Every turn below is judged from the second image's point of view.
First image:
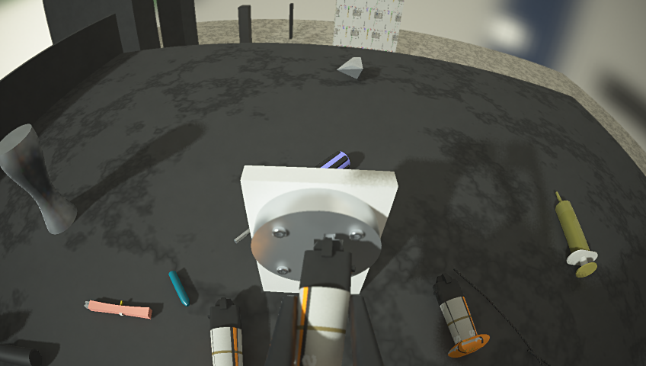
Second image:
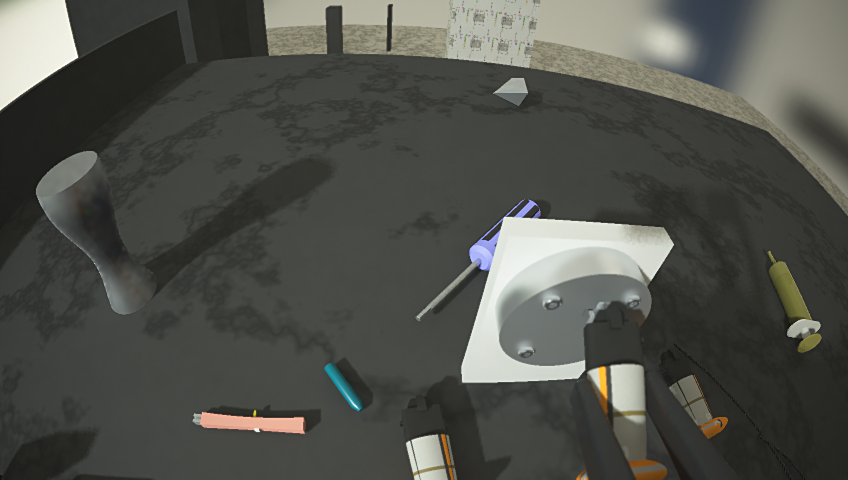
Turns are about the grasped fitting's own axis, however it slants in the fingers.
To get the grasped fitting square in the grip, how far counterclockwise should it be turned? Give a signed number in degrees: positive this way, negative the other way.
-7.3
